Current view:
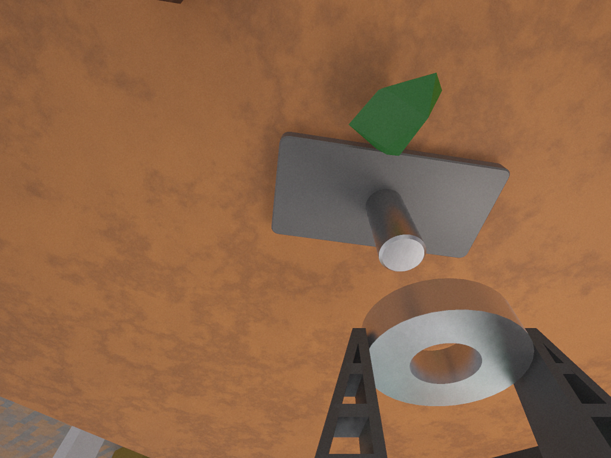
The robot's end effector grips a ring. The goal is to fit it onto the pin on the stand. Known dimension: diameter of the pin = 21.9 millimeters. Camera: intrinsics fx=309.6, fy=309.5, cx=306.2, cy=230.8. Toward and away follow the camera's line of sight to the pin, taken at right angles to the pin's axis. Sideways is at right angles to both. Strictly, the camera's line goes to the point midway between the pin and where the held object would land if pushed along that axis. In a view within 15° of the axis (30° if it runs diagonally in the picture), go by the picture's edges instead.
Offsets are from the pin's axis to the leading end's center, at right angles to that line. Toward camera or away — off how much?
6.1 mm away from the camera.

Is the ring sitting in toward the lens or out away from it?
out

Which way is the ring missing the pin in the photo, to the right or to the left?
It's missing it to the right.

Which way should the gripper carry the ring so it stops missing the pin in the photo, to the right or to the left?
It should carry it to the left.

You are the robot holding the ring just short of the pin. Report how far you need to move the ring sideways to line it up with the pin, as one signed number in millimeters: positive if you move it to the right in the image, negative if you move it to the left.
-0.7 mm

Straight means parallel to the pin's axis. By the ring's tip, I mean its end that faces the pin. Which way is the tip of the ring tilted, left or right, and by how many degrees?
Right, 2 degrees
